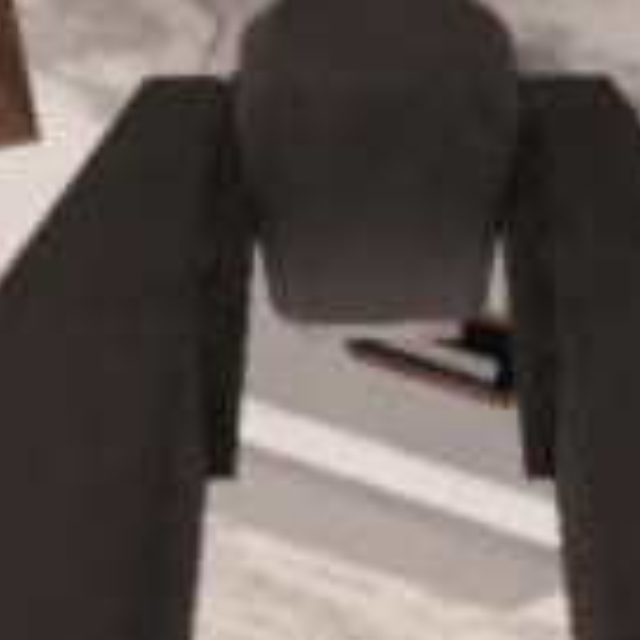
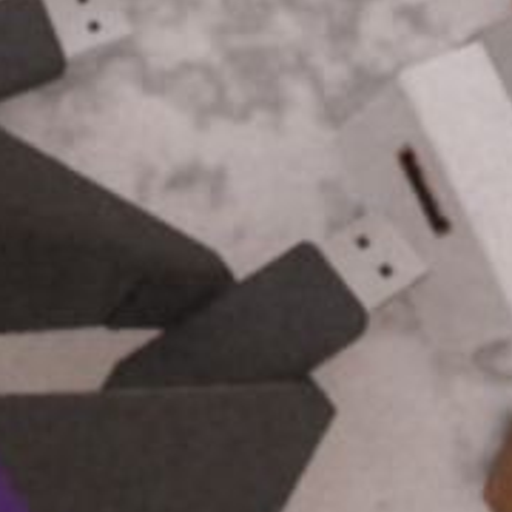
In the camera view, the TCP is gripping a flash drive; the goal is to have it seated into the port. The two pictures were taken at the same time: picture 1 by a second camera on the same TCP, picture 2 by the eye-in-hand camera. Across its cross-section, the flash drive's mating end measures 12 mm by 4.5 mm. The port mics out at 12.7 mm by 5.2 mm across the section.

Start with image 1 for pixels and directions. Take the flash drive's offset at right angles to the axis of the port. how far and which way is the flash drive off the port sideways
6 mm left

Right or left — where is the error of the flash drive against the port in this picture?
Left

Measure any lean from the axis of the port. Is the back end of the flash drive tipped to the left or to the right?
left

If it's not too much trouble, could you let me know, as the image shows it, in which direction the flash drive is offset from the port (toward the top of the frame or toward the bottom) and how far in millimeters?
Toward the top of the frame, 1 mm

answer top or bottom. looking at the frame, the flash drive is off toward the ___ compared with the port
top

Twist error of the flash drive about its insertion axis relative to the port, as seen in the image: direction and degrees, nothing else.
counterclockwise 17°

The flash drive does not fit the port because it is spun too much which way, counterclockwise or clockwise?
counterclockwise

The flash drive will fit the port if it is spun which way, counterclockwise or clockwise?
clockwise

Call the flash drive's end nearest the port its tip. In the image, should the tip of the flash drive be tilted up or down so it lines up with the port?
up

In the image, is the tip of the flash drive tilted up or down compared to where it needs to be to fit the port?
down
